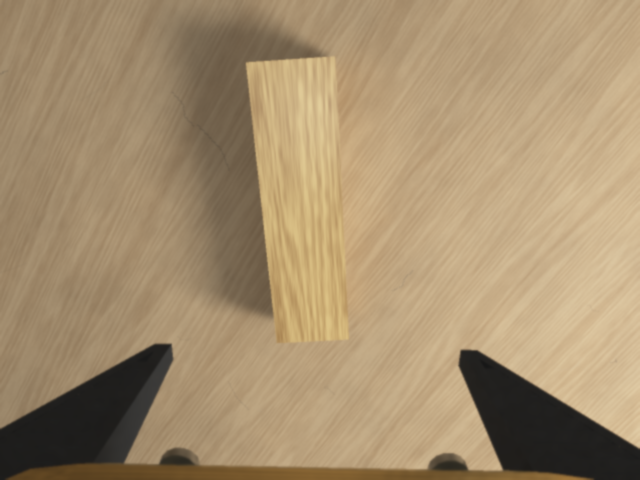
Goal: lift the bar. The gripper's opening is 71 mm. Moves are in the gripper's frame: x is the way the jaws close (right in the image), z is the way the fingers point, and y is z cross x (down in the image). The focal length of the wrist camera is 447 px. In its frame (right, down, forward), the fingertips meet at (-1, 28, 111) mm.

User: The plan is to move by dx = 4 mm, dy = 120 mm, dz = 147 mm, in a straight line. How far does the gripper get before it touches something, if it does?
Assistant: About 180 mm

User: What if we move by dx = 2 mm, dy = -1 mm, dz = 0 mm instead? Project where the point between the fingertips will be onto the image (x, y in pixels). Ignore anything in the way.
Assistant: (325, 350)

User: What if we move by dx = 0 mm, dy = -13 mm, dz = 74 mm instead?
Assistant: (318, 219)
